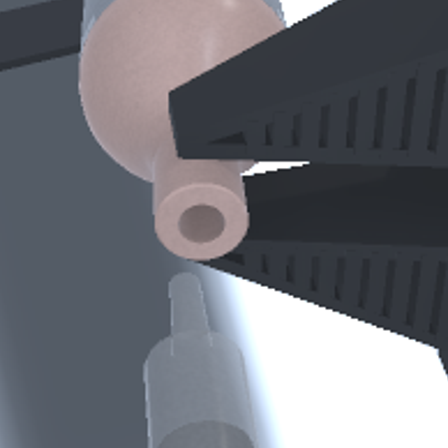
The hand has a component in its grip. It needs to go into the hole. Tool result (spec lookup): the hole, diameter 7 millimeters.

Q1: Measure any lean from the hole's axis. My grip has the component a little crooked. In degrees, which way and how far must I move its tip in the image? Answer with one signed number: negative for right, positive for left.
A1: -2°
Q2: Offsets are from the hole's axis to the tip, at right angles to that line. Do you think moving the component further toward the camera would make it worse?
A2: No
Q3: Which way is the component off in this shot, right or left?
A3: It's off to the left.
